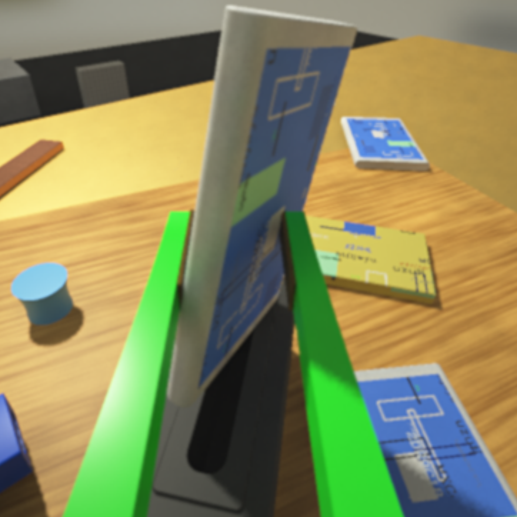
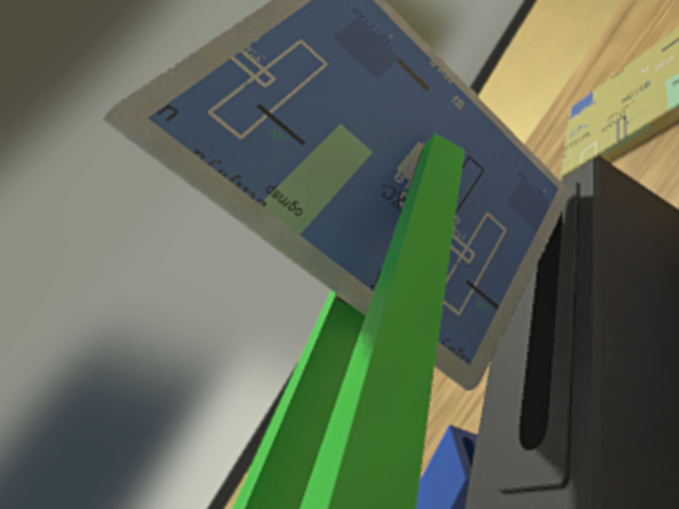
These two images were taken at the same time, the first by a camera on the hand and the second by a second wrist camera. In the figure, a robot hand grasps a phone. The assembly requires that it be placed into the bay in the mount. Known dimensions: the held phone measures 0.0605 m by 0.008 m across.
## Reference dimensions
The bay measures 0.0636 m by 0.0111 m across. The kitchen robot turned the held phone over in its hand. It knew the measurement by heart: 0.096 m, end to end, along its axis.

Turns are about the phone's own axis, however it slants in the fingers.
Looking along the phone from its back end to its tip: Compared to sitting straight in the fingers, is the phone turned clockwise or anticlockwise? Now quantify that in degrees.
Clockwise, 30°

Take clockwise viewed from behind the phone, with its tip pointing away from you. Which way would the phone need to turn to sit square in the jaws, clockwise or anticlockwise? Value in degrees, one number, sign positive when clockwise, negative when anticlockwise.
-30

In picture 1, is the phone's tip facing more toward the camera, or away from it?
Away

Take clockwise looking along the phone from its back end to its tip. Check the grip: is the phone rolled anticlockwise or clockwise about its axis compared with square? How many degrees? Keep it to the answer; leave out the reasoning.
Clockwise, 30°

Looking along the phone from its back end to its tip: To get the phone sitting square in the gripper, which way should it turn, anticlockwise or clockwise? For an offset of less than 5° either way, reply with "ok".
Anticlockwise
